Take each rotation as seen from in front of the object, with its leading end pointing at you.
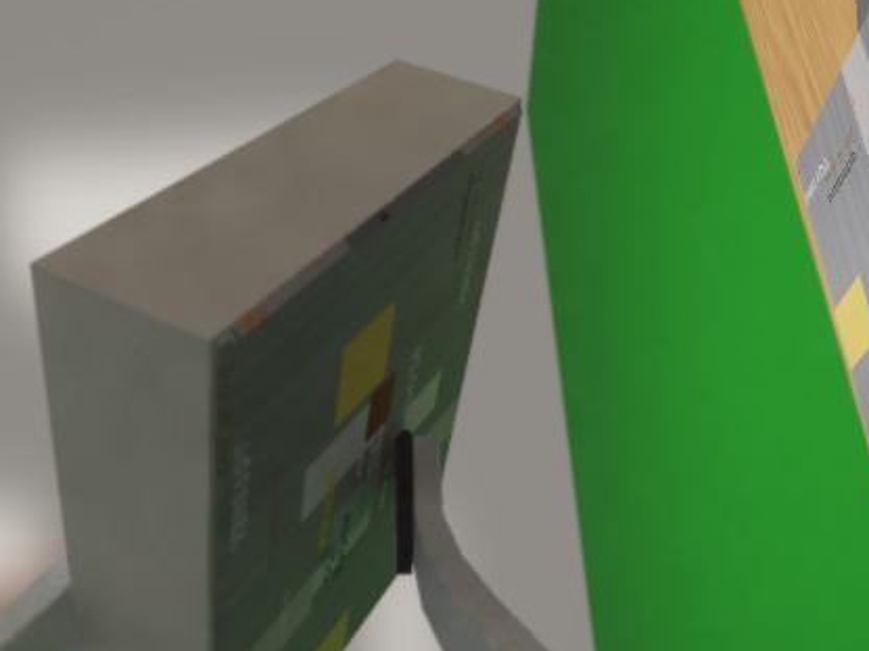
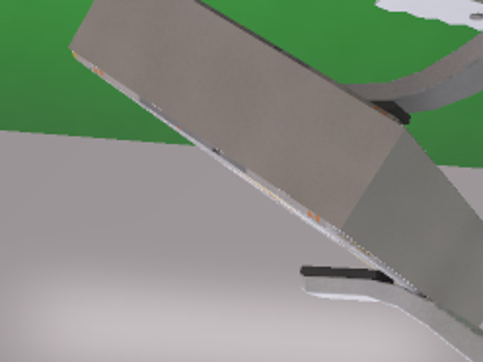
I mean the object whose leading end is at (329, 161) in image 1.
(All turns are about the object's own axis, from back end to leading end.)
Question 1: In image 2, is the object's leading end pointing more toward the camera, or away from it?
Toward
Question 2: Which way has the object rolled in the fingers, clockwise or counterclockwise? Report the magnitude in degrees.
28 degrees clockwise
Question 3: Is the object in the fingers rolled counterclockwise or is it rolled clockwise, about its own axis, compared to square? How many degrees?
28 degrees clockwise
